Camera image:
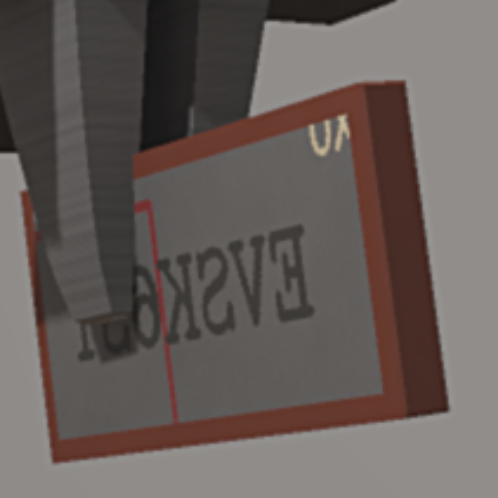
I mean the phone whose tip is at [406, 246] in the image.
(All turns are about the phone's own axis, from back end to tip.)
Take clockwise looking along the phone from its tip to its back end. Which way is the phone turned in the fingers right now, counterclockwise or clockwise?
counterclockwise

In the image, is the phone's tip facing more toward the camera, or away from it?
toward

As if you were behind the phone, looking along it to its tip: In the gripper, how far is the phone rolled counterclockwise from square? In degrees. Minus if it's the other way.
-5.4
